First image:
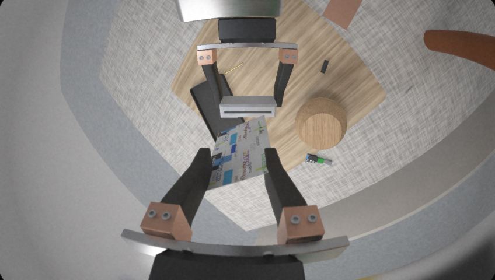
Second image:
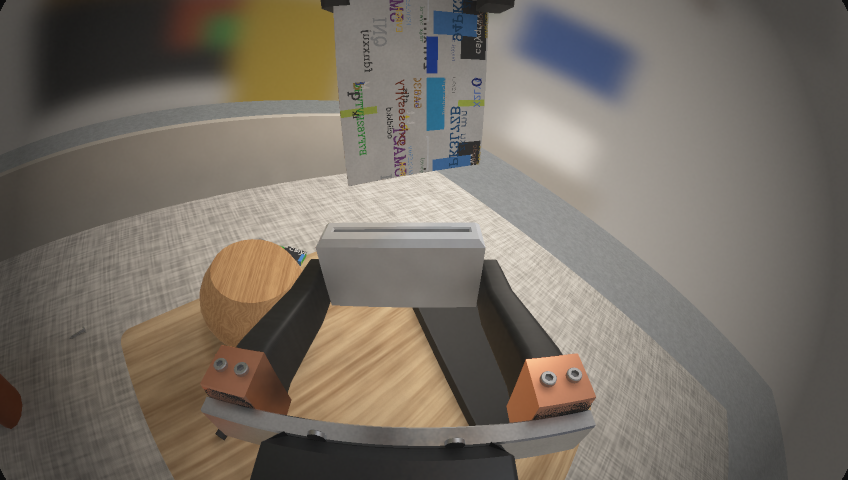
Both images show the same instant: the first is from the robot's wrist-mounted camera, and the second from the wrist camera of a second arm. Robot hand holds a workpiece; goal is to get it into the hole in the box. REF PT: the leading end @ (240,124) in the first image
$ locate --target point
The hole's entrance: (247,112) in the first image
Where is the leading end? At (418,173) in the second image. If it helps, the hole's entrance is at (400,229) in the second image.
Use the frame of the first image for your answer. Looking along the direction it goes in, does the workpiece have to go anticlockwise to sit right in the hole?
No
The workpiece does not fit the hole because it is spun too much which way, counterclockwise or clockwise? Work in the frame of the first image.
counterclockwise
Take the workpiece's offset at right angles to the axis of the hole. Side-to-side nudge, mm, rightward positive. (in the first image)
7.1 mm
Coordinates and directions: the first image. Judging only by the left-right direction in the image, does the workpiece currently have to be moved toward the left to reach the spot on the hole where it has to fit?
No
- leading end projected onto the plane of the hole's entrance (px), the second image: (419,222)
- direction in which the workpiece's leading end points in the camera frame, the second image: [0.00, 0.82, 0.58]
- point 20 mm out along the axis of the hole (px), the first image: (247,119)
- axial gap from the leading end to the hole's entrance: 21.9 mm
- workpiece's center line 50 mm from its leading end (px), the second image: (418,37)
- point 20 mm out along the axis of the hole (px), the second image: (398,183)
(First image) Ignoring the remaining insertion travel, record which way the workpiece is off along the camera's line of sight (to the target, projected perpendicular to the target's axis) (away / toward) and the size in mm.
Away, 5.9 mm
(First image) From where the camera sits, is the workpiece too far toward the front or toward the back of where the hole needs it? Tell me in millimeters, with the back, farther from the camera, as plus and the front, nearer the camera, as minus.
+5.9 mm
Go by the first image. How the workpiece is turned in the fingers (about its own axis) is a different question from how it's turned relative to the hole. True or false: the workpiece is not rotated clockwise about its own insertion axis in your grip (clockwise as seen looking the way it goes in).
True
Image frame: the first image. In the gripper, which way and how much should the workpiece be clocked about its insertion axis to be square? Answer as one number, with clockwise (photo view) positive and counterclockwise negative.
23°
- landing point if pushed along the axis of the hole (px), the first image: (241,116)
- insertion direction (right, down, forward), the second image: [0.00, 0.82, 0.58]
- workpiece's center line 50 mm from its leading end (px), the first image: (238,151)
